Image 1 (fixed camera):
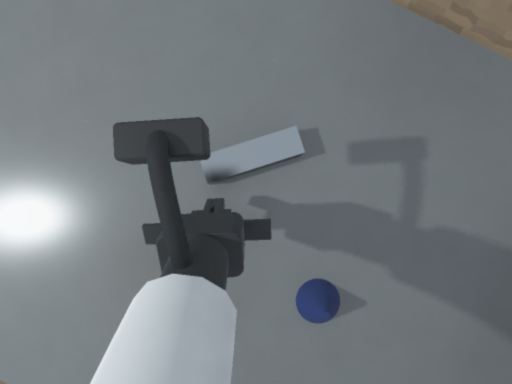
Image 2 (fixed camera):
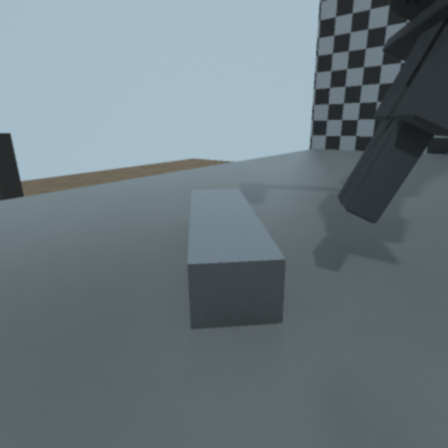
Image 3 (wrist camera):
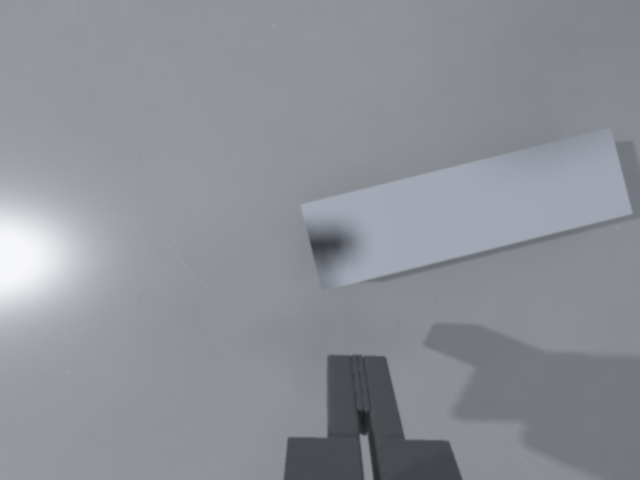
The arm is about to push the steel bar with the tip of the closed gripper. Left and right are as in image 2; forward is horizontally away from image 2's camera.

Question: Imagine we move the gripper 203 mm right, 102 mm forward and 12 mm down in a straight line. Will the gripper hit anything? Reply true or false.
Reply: true
